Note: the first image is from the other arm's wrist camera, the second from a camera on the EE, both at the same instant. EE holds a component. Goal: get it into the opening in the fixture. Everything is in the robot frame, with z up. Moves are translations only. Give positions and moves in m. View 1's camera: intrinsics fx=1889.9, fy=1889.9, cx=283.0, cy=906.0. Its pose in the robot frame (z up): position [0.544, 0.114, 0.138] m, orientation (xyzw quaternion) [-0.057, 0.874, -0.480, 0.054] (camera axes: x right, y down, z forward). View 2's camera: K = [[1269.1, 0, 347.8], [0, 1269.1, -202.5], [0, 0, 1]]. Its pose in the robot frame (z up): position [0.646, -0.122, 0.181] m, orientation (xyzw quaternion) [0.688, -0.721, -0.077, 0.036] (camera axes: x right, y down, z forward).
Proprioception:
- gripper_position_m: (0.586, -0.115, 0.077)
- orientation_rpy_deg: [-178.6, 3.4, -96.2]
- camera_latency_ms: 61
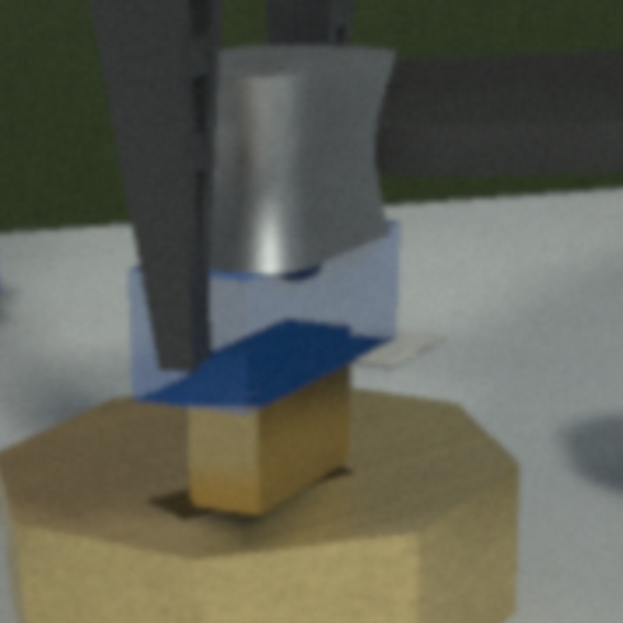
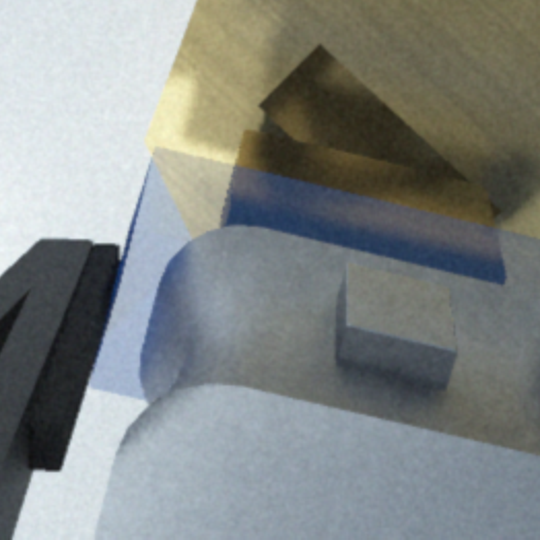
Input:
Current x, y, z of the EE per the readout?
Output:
(0.586, -0.115, 0.077)
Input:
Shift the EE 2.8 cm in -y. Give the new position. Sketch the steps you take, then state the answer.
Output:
Now at (0.586, -0.115, 0.077)
Move by (0.000, -0.028, 0.000)
x: 0.586 + 0.000 = 0.586
y: -0.115 - 0.028 = -0.143
z: 0.077 + 0.000 = 0.077
Answer: (0.586, -0.143, 0.077)
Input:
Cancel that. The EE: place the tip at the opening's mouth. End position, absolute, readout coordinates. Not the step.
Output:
(0.589, -0.118, 0.076)
